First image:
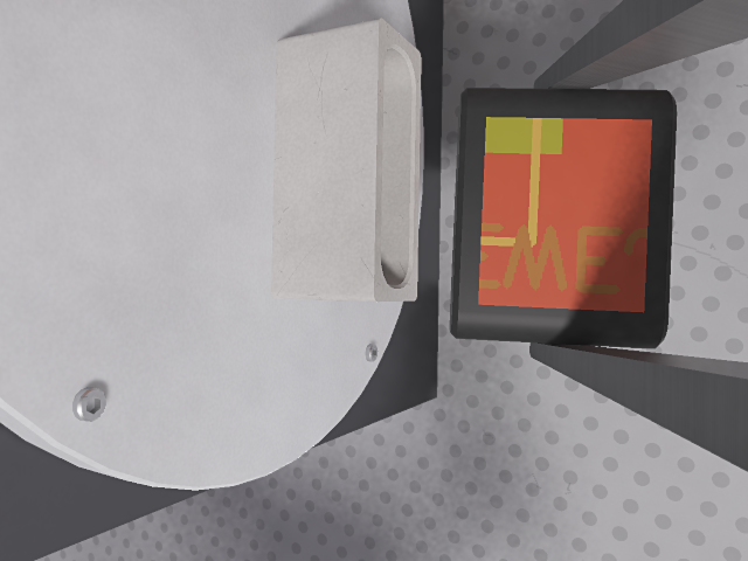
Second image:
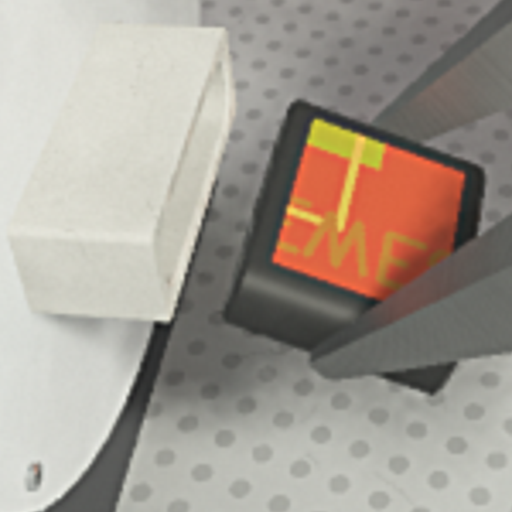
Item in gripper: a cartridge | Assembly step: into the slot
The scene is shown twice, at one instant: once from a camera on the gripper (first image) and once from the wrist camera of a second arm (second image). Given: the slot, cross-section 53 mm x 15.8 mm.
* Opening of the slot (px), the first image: (399, 168)
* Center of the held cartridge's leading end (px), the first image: (455, 214)
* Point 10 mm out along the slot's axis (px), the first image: (441, 164)
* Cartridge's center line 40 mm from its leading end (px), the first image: (653, 220)
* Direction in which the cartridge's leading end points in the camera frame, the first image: [-0.99, -0.04, 0.10]
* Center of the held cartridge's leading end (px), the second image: (258, 202)
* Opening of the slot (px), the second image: (198, 166)
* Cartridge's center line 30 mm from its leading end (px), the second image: (407, 255)
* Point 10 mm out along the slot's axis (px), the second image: (248, 169)
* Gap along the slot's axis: 14.4 mm
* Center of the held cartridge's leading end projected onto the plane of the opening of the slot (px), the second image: (182, 197)
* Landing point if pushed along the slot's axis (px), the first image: (393, 216)

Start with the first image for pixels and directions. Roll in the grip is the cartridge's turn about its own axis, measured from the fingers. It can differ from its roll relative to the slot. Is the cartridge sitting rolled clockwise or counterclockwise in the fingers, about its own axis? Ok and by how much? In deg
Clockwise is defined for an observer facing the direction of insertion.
0°

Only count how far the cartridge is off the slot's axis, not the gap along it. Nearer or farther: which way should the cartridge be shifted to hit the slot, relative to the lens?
Farther

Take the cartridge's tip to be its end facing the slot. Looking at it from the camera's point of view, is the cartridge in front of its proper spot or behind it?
front

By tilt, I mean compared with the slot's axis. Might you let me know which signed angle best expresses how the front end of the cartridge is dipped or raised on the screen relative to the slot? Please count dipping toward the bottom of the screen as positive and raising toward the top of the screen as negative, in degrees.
-5°

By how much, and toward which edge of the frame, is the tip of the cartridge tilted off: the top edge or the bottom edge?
5° toward the top edge

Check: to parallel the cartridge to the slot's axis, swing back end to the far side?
No

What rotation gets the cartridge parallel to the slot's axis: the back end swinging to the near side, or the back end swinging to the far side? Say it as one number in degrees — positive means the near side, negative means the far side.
+21
